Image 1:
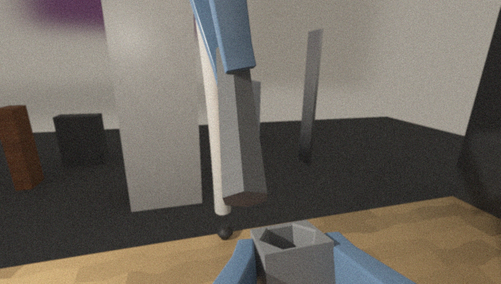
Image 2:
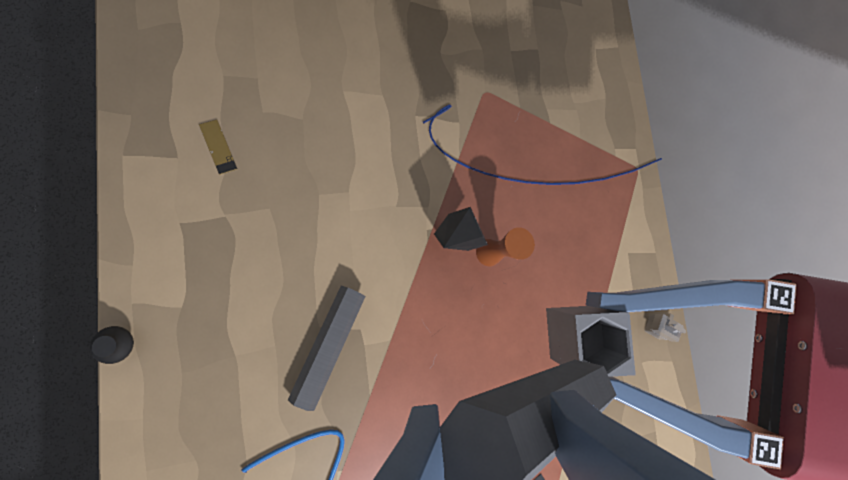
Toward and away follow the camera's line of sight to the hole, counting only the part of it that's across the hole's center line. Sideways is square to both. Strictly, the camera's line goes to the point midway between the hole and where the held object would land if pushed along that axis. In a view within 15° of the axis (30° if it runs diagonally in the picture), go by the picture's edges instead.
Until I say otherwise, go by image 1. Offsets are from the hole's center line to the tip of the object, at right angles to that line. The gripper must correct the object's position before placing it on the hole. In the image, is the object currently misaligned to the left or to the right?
To the left

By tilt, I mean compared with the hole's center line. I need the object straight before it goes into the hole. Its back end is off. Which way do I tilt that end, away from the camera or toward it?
Toward the camera.

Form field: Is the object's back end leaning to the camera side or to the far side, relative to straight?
The back end leans 34° to the far side.

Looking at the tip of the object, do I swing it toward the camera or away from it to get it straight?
Away

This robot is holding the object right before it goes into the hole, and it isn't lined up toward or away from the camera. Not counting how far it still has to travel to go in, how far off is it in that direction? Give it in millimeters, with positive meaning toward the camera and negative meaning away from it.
-13.4 mm

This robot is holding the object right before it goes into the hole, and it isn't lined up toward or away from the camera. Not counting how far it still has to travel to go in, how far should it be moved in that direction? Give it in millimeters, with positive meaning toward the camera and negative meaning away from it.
+13.4 mm

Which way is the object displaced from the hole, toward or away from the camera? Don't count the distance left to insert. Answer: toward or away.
away

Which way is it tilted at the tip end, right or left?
right
